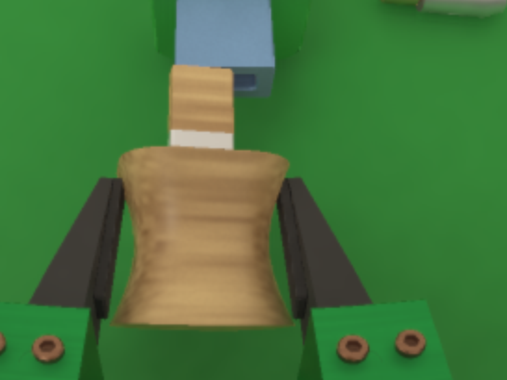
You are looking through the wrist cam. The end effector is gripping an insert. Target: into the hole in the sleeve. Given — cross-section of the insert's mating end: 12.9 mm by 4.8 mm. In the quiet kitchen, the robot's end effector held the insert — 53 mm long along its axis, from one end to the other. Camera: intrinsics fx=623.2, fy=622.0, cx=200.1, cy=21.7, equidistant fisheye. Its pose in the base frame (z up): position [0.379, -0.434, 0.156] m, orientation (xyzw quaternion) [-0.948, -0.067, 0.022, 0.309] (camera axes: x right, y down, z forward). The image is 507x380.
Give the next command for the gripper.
Swing the insert's rear end 6° closer to the camera, pivoting on its tip. Roll it 10° counterclockwise, as seen from its rear end. Shift the insert 4.9 mm right and 6.7 mm farther from the camera. Then push it straight in.
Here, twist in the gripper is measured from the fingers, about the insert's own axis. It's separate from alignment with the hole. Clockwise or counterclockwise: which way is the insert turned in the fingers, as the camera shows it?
clockwise
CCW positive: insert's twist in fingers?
-10°
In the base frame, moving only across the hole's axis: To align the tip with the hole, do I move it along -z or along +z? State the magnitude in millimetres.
6.6 mm -z
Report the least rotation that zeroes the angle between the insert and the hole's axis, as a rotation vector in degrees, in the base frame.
[-6, -1, 0]
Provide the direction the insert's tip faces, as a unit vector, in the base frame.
[-0.13, 0.99, 0.11]
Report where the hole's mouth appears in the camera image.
(224, 82)
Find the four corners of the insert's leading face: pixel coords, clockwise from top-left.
(173, 64), (232, 69), (227, 78), (171, 73)
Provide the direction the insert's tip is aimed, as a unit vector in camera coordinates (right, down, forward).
[0.01, -0.87, 0.50]
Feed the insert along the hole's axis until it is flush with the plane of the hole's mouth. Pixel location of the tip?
(201, 66)
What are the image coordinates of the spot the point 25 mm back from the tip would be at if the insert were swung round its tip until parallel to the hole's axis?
(200, 181)
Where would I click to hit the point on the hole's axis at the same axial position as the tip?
(224, 87)
